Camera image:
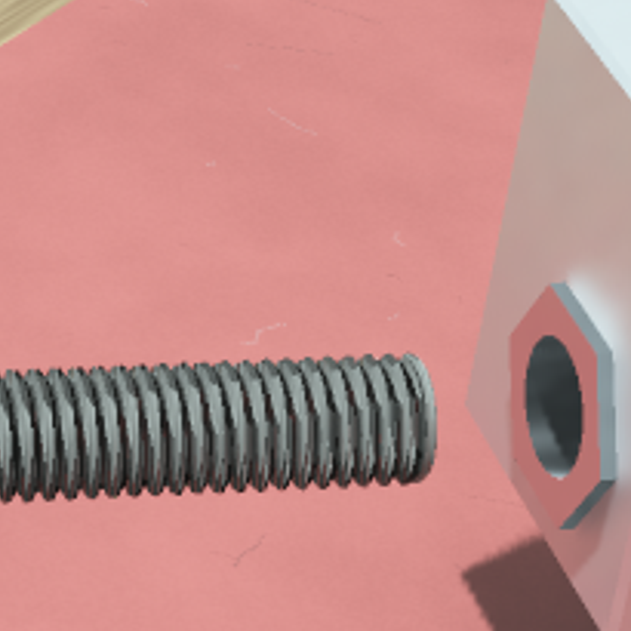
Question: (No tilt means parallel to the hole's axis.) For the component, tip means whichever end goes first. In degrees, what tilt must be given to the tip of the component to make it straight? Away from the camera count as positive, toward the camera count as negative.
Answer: +3.2°
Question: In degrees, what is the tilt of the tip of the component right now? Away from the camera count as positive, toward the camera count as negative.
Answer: -3.2°
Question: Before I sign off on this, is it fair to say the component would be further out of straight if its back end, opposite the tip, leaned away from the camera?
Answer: Yes
